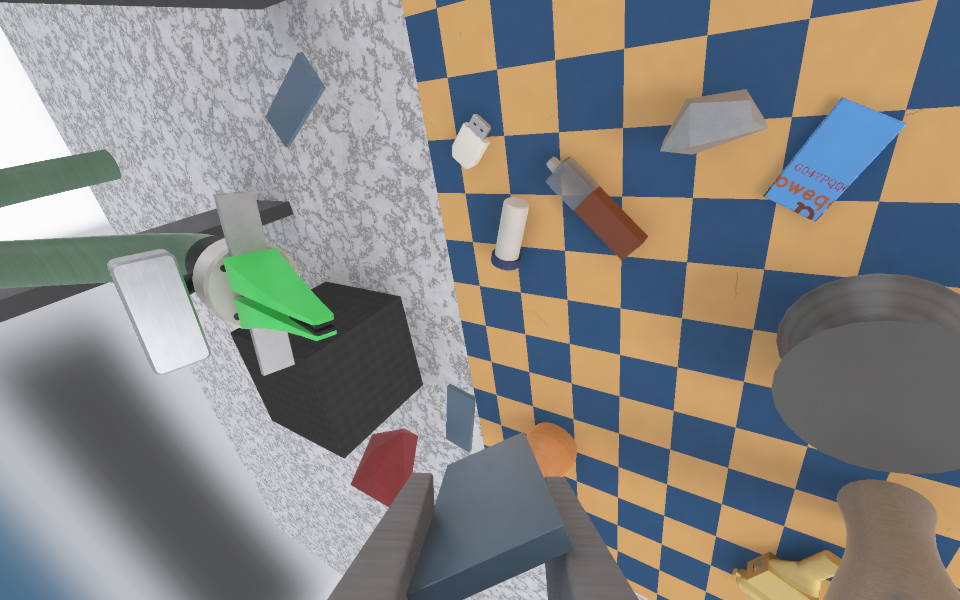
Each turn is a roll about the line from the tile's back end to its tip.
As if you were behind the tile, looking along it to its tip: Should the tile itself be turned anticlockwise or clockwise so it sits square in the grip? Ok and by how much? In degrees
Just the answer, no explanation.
Clockwise, 24°
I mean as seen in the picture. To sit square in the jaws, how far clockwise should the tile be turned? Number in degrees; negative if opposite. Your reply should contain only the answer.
+24
